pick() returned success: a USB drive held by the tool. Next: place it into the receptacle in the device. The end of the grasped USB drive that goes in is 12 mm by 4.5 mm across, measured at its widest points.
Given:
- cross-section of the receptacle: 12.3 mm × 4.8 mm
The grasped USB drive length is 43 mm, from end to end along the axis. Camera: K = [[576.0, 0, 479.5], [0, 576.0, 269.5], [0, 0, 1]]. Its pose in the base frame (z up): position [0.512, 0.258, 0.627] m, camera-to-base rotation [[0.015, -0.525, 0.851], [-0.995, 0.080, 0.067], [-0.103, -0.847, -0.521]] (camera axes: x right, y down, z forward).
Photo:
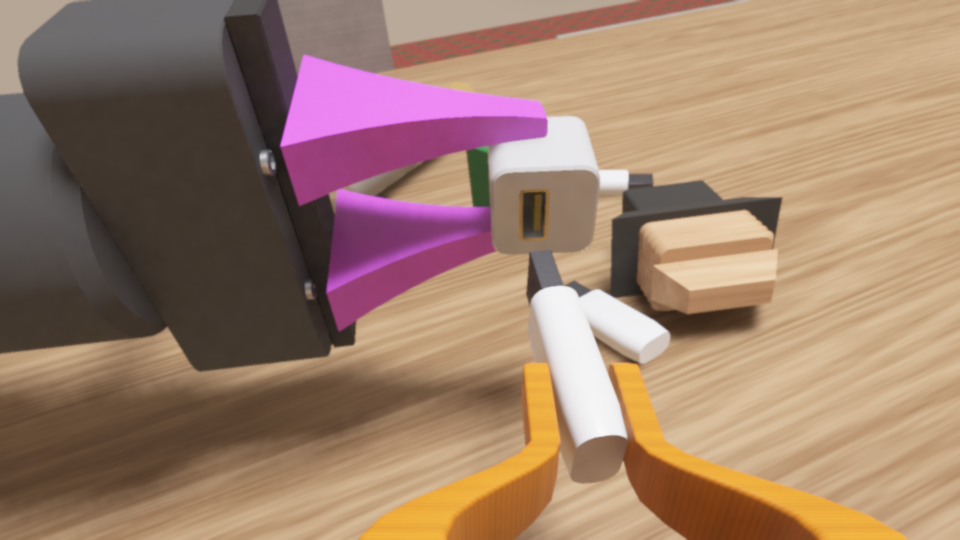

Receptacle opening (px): [533, 215]
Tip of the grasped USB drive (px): [538, 272]
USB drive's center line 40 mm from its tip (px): [593, 444]
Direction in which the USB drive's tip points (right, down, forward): [-0.14, -0.66, 0.74]
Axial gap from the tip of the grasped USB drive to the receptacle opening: 11.1 mm
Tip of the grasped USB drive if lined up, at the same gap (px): [538, 249]
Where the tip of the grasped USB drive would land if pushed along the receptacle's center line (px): [533, 237]
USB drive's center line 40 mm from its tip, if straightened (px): [560, 450]

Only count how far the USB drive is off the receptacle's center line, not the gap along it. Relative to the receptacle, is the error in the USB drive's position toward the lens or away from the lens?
Away from the lens

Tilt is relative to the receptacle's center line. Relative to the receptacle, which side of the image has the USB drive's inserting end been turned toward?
Left

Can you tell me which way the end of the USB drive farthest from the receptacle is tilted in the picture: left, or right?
Right

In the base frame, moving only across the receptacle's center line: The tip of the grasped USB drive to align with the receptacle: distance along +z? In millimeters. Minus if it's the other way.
6.0

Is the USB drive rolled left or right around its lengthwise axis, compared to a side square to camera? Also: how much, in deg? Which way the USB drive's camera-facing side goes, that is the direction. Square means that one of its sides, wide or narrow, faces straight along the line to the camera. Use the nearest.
Right, 17°

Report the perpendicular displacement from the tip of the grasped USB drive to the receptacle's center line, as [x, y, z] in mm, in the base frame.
[-1.2, -0.3, 6.0]

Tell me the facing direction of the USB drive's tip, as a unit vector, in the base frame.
[0.97, 0.13, 0.19]

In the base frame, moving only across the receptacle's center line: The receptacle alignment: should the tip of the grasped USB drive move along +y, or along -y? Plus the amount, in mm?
-y, 0.3 mm

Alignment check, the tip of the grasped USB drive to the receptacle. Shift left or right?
Right

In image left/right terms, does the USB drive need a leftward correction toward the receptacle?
No

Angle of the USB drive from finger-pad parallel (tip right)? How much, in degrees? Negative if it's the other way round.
-8
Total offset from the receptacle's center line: 6.2 mm
